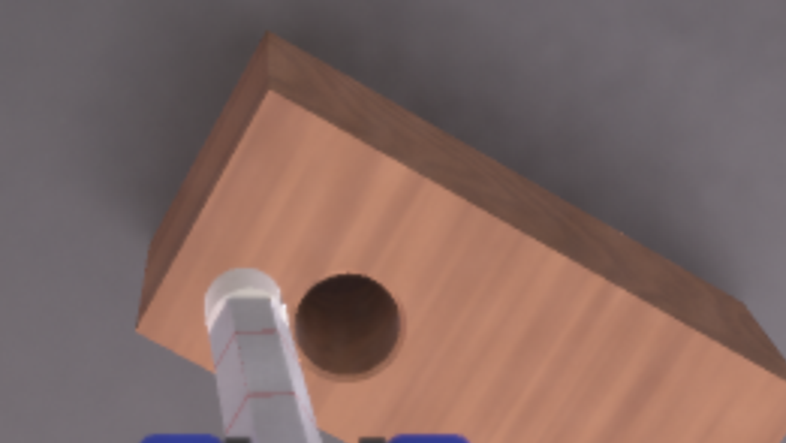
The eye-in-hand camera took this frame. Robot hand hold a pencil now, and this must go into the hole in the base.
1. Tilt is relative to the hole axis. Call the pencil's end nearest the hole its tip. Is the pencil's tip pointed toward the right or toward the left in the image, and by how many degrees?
Toward the left, 4°

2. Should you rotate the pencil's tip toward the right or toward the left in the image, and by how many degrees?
Toward the right, 4°

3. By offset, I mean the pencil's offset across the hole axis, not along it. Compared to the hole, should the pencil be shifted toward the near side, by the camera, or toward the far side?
Toward the far side, 12.6 mm.

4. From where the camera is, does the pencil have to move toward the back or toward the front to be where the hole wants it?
back

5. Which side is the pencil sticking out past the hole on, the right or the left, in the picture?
left

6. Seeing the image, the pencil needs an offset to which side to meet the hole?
The right
